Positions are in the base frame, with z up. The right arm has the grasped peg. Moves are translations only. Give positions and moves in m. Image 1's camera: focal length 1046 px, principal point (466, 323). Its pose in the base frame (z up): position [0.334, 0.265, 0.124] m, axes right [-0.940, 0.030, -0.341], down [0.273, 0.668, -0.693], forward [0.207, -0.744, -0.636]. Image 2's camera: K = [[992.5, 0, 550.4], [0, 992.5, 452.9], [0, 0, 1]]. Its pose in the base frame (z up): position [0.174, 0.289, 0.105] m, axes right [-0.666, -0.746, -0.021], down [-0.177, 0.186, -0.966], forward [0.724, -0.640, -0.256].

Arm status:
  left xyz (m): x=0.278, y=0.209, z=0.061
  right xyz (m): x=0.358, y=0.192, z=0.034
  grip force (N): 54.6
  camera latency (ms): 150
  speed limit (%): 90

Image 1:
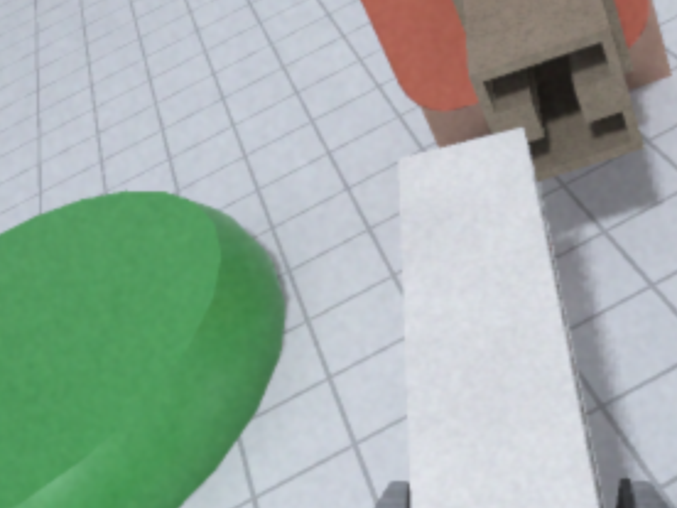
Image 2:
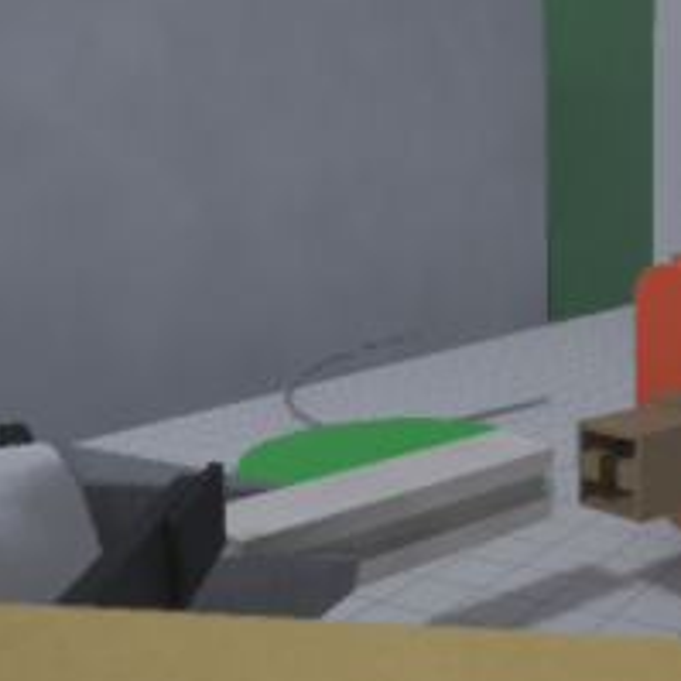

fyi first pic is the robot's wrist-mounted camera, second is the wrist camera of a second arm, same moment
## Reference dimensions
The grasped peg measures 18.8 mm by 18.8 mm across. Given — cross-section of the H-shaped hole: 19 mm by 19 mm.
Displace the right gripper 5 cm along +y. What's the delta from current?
x=0.000, y=0.050, z=0.000
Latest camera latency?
150 ms
